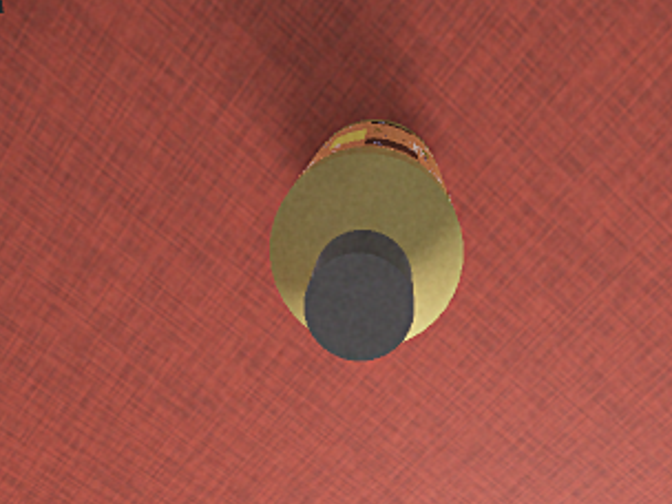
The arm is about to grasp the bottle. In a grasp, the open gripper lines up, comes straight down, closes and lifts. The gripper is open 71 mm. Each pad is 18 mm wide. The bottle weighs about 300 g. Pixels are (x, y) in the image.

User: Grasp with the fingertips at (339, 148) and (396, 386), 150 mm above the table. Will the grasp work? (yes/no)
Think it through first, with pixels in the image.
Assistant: Way in: clear.
The fingers overlap it by 33 mm from their tips.
Width at the pads: 31 mm
Once gripped, the pads press on it about 35° from head-on.
Weight: about 300 g
Center of mass: (370, 223), 2 mm horizontally from the middle of where it's gripped
The pads can hold that.
Answer: yes
